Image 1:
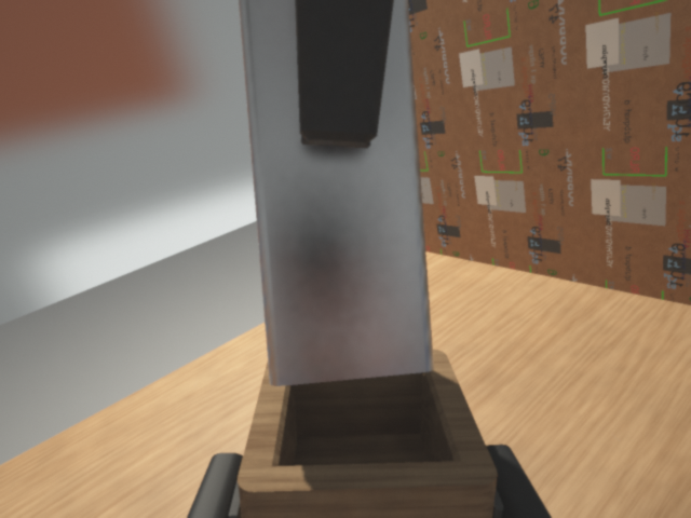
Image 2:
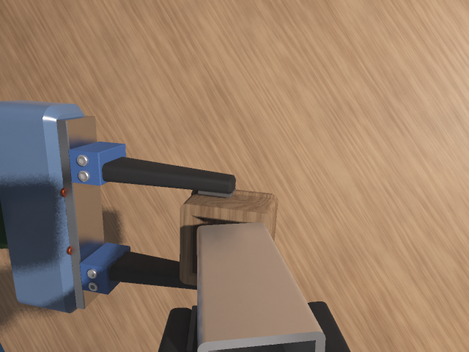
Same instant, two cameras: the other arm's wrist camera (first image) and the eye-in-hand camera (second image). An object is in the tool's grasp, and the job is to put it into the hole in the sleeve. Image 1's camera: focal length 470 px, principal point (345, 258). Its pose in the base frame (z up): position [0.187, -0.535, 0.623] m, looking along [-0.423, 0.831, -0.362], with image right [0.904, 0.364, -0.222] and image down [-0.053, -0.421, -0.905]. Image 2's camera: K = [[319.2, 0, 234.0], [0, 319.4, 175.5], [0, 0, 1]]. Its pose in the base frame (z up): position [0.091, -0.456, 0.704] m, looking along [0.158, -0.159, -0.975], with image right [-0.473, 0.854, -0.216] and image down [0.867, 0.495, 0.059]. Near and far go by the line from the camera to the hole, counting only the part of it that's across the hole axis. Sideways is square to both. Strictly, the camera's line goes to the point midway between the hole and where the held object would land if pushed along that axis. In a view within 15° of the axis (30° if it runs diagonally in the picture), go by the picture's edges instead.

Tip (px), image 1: (347, 359)
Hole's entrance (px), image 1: (361, 405)
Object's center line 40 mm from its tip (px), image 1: (332, 166)
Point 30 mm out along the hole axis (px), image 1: (360, 265)
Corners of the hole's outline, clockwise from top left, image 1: (292, 366), (423, 362), (454, 457), (277, 462)
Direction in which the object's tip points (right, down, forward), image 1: [0.08, 1.00, 0.03]
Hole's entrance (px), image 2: (222, 250)
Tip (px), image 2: (231, 255)
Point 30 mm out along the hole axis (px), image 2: (205, 289)
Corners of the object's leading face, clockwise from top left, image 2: (196, 225), (265, 222), (264, 283), (199, 288)
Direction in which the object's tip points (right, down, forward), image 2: [-0.12, -0.23, 0.97]
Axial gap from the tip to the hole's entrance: 7.3 mm
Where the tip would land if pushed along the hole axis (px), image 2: (235, 247)
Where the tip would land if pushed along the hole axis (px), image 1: (347, 389)

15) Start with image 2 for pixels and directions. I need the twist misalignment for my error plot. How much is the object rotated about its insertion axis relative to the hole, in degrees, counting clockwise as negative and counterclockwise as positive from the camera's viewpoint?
4°

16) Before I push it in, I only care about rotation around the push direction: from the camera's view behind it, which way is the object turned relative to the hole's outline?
Counterclockwise

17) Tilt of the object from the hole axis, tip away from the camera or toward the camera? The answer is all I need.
Away

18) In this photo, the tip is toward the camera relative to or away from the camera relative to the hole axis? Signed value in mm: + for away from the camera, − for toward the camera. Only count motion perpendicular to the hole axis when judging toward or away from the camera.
-4.2

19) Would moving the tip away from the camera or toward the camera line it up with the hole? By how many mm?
Away, 4.2 mm

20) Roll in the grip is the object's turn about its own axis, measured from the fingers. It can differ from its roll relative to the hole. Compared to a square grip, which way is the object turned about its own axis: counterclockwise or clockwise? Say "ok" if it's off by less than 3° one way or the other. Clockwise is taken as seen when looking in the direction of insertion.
ok

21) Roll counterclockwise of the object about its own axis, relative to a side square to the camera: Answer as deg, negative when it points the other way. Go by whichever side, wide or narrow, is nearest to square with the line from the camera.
-11

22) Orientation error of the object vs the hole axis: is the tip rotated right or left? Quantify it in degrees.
Left, 16°

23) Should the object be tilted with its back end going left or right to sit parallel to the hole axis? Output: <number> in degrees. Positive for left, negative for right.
16
